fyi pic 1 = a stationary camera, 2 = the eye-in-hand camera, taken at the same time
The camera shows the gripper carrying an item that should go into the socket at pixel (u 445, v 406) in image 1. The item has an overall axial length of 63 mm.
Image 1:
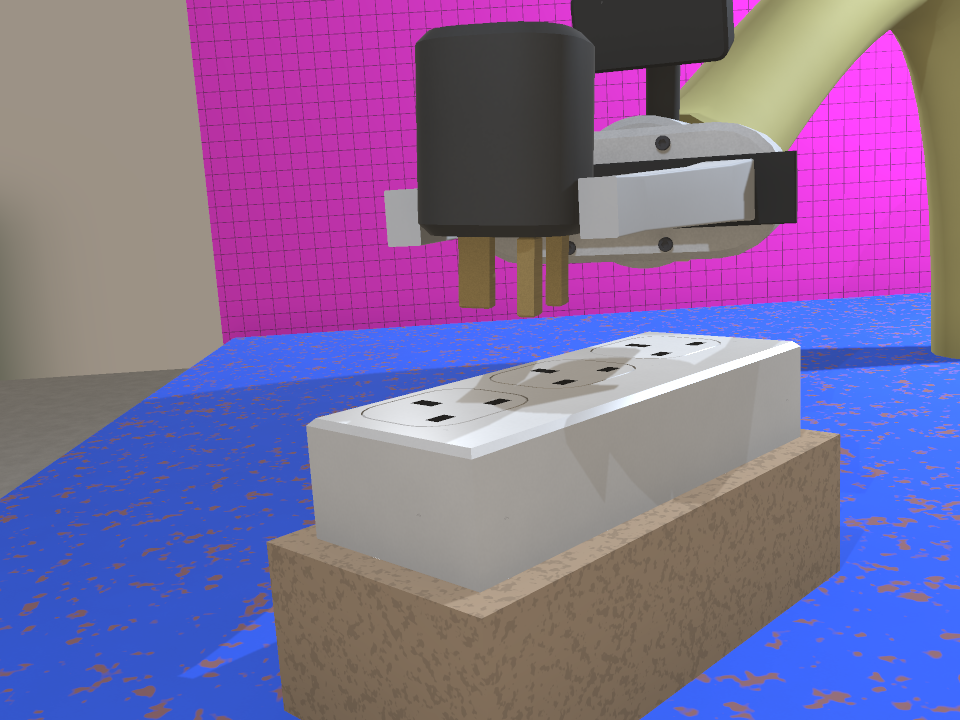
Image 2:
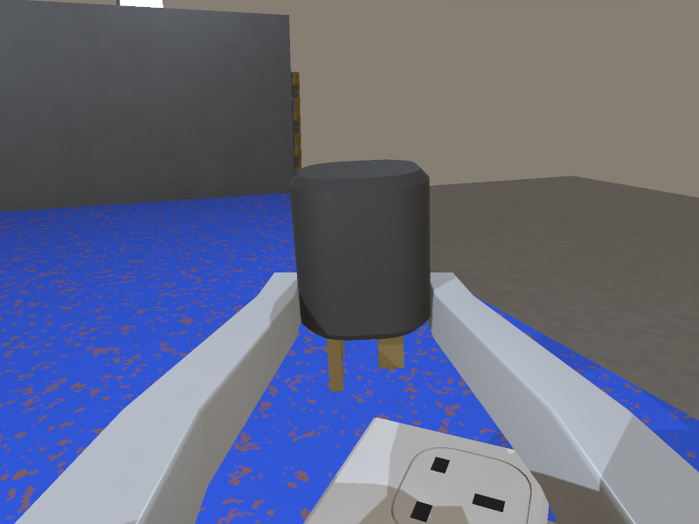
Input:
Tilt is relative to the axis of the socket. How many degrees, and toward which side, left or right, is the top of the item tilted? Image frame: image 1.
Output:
3 degrees, right
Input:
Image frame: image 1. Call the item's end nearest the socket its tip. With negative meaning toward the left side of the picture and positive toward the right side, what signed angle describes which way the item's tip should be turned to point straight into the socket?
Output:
+3°
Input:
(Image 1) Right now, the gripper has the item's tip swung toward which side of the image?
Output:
Left
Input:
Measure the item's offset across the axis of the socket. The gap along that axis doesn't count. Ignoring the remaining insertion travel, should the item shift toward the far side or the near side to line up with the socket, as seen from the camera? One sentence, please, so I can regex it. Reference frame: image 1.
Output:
It should shift toward the far side.
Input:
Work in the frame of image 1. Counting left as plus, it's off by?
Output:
-17.3 mm
